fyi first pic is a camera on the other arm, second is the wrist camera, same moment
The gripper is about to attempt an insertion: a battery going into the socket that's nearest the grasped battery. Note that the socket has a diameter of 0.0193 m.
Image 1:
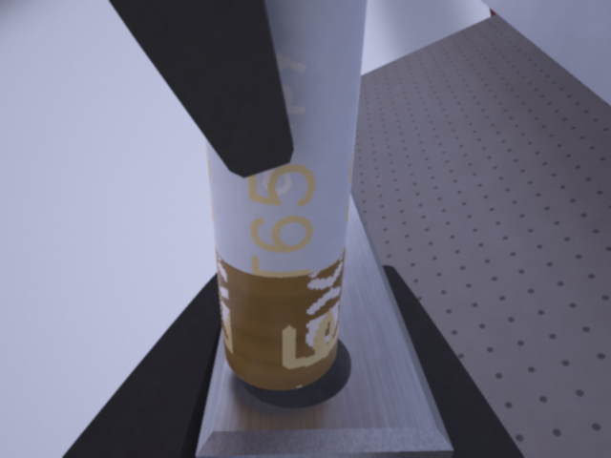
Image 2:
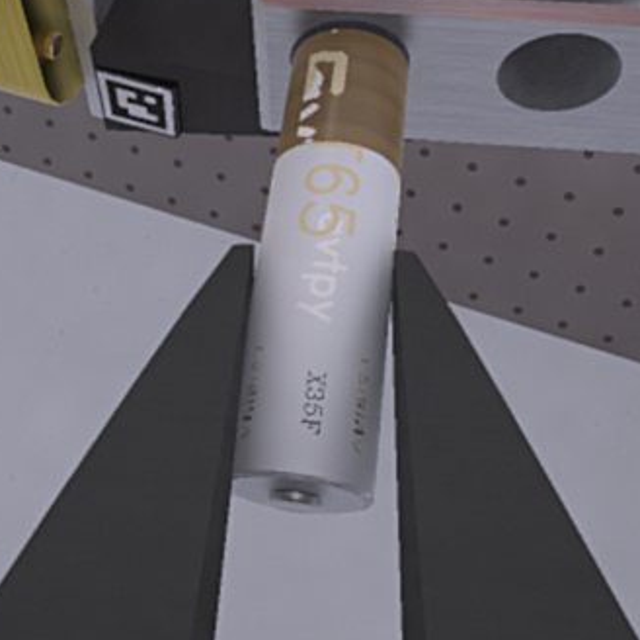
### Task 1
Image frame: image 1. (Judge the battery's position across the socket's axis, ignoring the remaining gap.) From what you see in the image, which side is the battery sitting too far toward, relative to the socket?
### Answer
The left
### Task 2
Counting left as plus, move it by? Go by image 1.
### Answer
-2.2 mm
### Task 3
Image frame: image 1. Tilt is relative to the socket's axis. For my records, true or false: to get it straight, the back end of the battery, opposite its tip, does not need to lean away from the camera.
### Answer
False
